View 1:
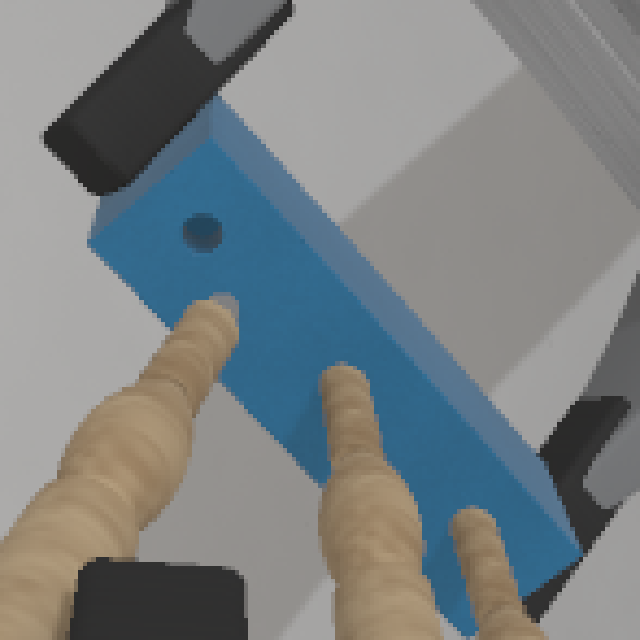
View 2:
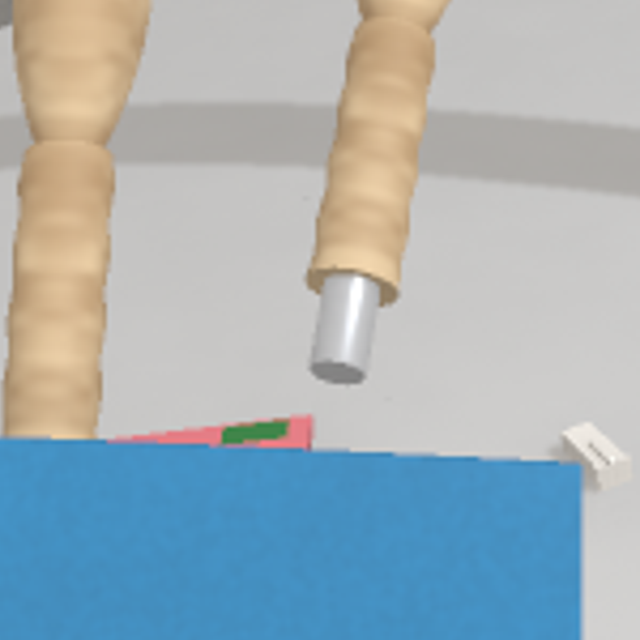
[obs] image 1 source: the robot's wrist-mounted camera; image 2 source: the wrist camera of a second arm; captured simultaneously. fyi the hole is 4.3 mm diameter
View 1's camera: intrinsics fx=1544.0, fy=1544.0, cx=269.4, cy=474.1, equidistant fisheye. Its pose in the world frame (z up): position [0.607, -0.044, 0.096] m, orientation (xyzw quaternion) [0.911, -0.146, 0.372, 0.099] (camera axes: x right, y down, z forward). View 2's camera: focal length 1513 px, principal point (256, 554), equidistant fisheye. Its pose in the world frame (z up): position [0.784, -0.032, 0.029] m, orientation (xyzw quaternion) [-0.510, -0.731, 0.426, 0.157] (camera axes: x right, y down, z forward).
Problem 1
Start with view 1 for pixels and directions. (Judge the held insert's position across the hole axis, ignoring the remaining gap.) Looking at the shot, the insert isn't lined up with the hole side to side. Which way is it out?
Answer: Right
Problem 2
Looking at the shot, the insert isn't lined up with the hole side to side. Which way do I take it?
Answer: Left
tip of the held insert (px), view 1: (222, 309)
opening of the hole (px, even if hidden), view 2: (434, 481)
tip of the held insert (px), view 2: (337, 373)
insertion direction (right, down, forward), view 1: [-0.03, -0.44, 0.90]
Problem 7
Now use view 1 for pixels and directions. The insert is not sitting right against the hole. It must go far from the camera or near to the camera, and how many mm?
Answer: Near to the camera, by 5.8 mm.
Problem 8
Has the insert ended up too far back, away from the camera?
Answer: Yes
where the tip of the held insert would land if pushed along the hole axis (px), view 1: (223, 286)
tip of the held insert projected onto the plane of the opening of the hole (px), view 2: (334, 484)
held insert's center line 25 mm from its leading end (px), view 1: (167, 396)
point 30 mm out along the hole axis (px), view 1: (196, 334)
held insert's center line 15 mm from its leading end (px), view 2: (371, 172)
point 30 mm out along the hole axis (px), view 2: (434, 43)
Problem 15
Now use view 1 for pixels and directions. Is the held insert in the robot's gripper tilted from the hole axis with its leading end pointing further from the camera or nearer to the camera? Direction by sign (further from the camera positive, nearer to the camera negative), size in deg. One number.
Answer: 1
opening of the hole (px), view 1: (202, 234)
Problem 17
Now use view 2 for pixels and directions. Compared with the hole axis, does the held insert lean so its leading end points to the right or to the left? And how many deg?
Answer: 8° left
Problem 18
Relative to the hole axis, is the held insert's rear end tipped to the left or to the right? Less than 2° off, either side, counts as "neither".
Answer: right
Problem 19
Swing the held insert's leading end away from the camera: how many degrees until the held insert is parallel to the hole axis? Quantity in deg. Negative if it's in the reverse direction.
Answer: 8
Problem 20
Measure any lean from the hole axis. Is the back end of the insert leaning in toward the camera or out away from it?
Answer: away
